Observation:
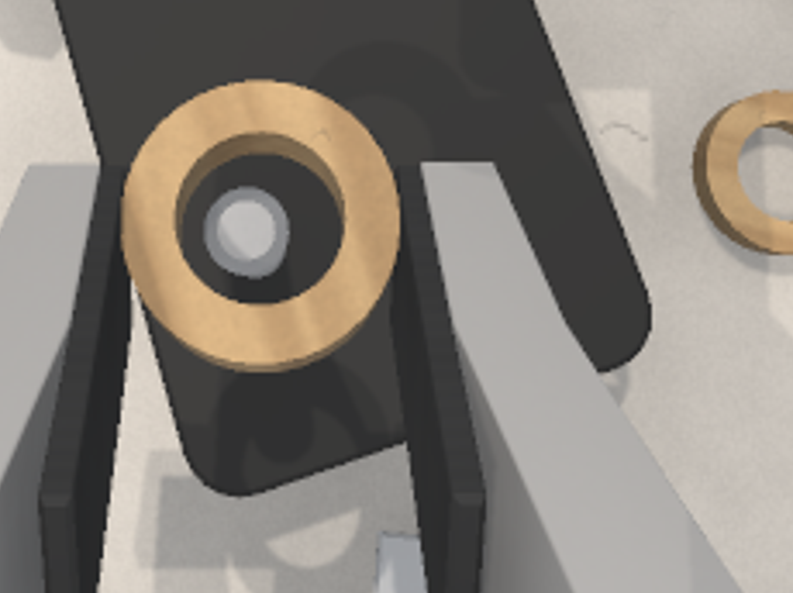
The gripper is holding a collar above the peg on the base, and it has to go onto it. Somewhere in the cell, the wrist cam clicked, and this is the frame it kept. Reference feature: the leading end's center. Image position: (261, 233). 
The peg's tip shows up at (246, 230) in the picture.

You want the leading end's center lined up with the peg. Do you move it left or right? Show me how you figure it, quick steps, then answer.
Leading end at (261, 233), peg at (246, 230)
Gap along the axis ≈ 5.1 mm
Pushed straight on, it lands at (262, 235)
Its miss has a component of 16.1 px right
Scale that way ≈ 10.27 px/mm
Offset = 16.1 / 10.27 = 1.6 mm
Answer: left
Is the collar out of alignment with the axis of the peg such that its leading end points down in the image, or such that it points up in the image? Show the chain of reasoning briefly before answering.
Leading end at (261, 233)
10 mm back along its center line: (259, 211)
If it were straight, that would be at (260, 229)
The difference has a component of 17.5 px up in the image
At about 11.85 px/mm, that's 17.5 / 11.85 = 1.5 mm
Its tail end leans asin(1.5 / 10) = 9° that way, so its leading end points down in the image
Answer: down
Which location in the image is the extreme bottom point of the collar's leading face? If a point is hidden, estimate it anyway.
(261, 372)
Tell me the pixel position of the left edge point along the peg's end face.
(217, 230)
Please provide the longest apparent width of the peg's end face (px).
59 px
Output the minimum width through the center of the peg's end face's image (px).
57 px
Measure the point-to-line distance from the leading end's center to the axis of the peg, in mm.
1.6 mm
